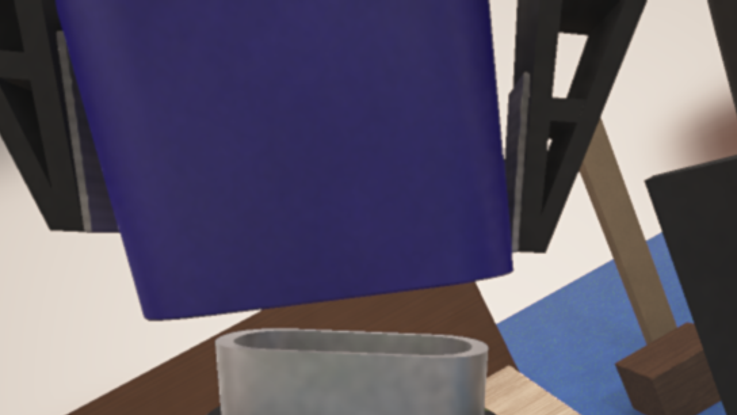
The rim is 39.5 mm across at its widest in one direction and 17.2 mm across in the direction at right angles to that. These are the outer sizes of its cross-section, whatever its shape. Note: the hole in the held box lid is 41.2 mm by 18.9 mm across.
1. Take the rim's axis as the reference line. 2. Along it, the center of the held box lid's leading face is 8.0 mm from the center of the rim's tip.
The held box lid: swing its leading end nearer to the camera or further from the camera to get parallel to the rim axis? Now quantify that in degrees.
2° further
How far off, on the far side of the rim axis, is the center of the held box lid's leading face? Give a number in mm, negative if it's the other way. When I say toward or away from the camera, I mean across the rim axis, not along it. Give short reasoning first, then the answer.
Leading end at (338, 292), rim at (356, 341)
Gap along the axis ≈ 8.0 mm
Pushed straight on, it lands at (339, 353)
Its miss has a component of 12.1 px nearer to the camera
Scale that way ≈ 1.42 px/mm
Offset = 12.1 / 1.42 = 8.5 mm
Answer: -8.5
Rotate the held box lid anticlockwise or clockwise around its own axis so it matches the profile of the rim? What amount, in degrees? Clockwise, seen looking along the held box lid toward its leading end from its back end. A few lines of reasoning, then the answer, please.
Across its leading end, its midline runs from (156, 315) to (511, 271)
Matched to the rim, that would run from (163, 314) to (513, 271)
So it's rolled about 5° anticlockwise
Answer: 5° clockwise
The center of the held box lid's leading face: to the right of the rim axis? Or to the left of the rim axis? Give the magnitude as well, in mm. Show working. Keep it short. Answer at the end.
Leading end at (338, 292), rim at (356, 341)
Gap along the axis ≈ 8.0 mm
Pushed straight on, it lands at (339, 353)
Its miss has a component of 16.8 px to the left
Scale that way ≈ 7.23 px/mm
Offset = 16.8 / 7.23 = 2.3 mm
Answer: 2.3 mm left
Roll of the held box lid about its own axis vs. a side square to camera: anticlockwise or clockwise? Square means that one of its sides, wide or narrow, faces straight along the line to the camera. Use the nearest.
clockwise
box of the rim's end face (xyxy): [215, 328, 487, 357]
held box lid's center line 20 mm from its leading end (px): (308, 124)
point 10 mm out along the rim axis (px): (355, 273)
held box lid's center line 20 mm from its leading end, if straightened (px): (335, 123)
